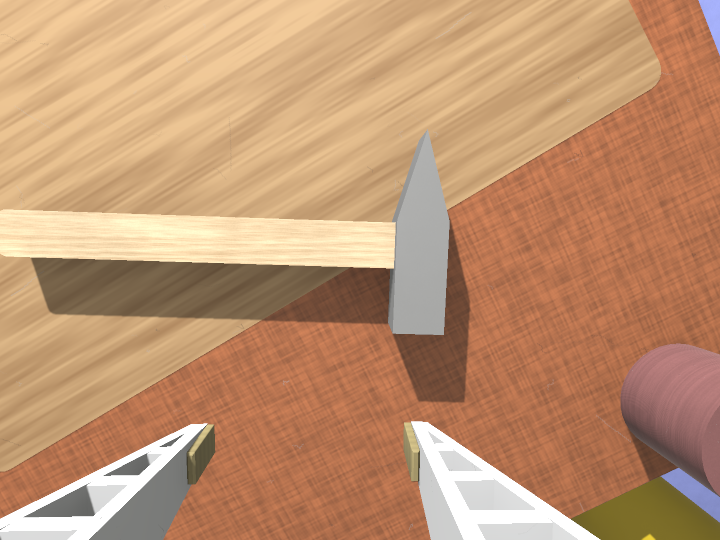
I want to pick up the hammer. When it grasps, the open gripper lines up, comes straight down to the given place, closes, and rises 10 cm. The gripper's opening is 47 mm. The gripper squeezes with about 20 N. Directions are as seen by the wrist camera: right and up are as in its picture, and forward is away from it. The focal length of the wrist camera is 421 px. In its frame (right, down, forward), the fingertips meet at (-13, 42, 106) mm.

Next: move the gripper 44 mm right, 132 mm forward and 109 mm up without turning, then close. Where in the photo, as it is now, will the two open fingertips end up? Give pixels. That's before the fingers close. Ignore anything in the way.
(374, 151) and (457, 151)

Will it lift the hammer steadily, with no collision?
No.

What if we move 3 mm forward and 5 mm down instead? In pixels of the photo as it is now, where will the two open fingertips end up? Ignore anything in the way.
(218, 454) and (401, 452)

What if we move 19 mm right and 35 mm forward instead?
(309, 396) and (451, 395)
